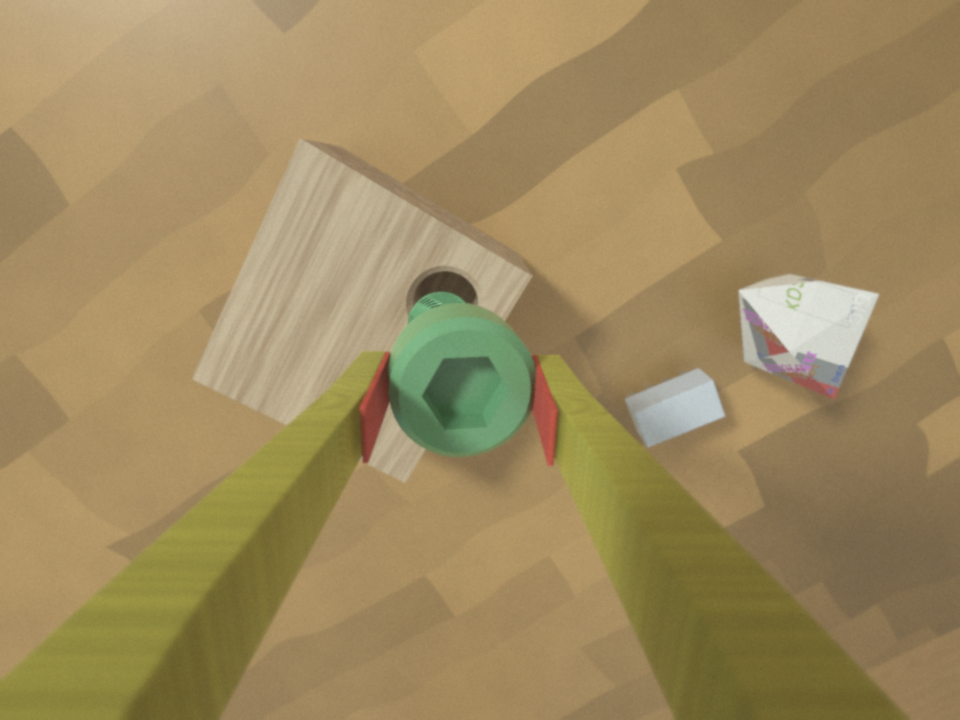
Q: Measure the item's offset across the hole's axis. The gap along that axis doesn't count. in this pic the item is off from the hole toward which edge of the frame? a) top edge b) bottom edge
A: b
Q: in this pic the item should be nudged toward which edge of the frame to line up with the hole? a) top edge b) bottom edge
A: a
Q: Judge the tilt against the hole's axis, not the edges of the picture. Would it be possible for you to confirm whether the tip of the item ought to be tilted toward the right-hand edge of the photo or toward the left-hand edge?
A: It ought to be tilted toward the right-hand edge.
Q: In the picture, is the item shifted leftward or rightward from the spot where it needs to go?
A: It's shifted leftward.
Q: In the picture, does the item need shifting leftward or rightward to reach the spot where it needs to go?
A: It needs shifting rightward.
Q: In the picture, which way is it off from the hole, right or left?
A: left
